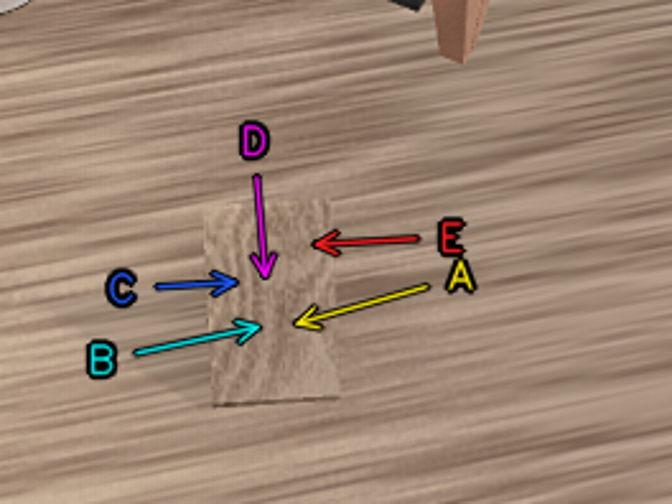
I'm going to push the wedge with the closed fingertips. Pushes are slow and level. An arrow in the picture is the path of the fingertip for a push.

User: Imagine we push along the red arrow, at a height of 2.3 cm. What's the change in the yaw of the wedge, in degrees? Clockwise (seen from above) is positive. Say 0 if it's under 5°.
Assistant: -12
